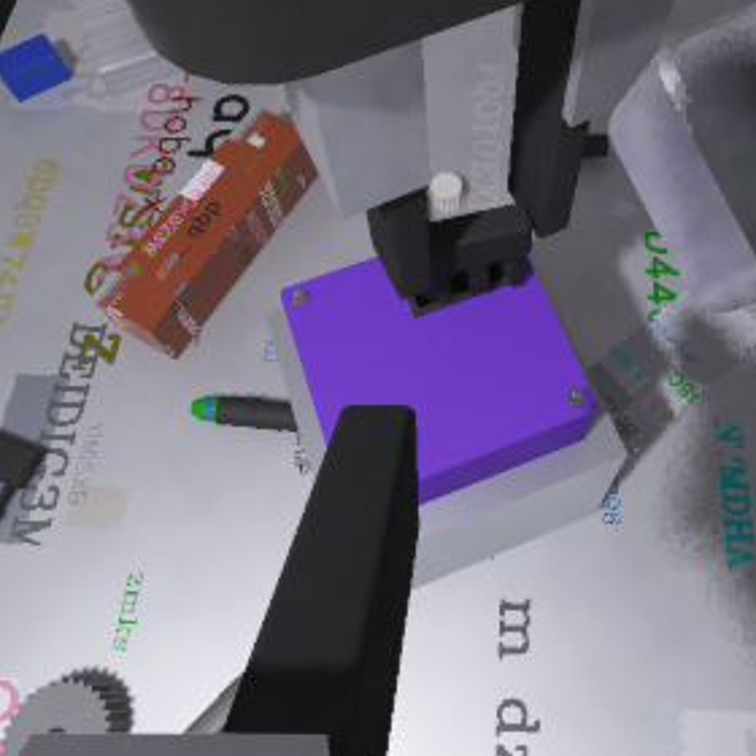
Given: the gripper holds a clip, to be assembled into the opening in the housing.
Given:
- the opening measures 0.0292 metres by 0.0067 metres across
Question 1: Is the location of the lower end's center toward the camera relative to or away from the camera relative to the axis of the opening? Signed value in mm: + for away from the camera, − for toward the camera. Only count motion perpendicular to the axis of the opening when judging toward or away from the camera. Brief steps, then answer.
Lower end at [478, 286], opening at [458, 284]
Gap along the axis ≈ 2.4 mm
Pushed straight in, it lands at [478, 289]
Its miss has a component of 6.3 px toward the camera
Scale that way ≈ 2.82 px/mm
Offset = 6.3 / 2.82 = 2.2 mm
Answer: -2.2
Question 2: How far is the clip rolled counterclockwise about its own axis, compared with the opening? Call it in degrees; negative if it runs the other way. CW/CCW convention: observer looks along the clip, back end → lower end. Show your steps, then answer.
Across its lower end, its midline runs from [438, 295] to [517, 277]
Matched to the opening, that would run from [440, 300] to [516, 272]
So it's rolled about 8° clockwise
Answer: -8
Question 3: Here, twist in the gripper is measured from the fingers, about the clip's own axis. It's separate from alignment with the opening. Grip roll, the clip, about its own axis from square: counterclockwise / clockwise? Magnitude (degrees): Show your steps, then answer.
Across its lower end, its midline runs from [438, 295] to [517, 277]
Square in the fingers, that would run from [441, 304] to [514, 269]
So it's rolled about 14° clockwise
Answer: clockwise, 14 deg
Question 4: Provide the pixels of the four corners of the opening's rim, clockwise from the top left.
[411, 290], [496, 261], [504, 278], [418, 308]
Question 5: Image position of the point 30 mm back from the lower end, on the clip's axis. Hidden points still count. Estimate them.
[473, 241]
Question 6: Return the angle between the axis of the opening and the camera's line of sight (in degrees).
26 deg
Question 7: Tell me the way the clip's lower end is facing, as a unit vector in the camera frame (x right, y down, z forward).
[0.03, 0.46, 0.89]
